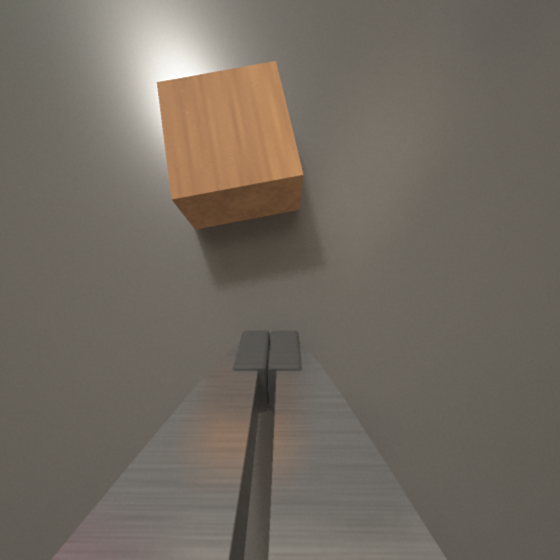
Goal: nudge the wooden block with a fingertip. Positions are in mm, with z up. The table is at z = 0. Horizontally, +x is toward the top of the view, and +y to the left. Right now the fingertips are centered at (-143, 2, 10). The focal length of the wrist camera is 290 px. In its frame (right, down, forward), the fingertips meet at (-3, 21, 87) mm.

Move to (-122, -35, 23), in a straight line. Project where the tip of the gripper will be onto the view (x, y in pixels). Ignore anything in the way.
(410, 272)

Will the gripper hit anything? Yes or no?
No

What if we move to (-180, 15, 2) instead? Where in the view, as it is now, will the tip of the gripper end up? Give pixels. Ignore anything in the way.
(227, 478)
